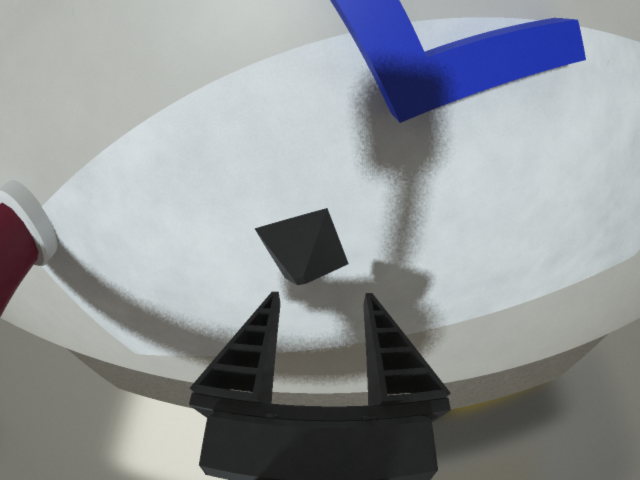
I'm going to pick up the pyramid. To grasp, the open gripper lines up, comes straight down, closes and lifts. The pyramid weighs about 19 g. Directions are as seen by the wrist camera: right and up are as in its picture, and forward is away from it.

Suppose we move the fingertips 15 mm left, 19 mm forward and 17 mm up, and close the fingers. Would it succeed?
No

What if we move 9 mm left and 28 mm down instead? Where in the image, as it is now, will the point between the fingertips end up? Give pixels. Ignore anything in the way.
[304, 349]

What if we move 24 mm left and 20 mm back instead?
[266, 308]

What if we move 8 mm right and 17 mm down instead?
[338, 331]

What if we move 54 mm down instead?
[321, 391]

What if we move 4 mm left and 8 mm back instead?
[314, 302]

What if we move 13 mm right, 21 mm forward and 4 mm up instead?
[344, 284]

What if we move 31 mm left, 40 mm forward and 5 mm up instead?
[273, 277]
